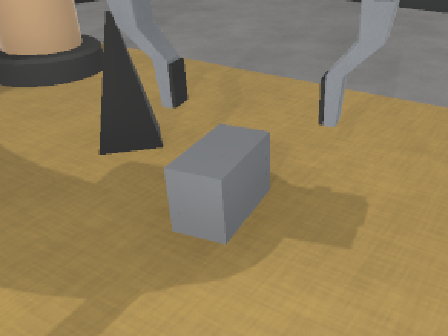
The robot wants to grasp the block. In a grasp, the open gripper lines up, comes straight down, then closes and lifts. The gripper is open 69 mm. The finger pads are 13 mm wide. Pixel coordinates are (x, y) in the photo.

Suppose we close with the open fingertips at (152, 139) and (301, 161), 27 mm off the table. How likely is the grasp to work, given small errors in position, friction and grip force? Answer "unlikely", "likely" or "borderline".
borderline
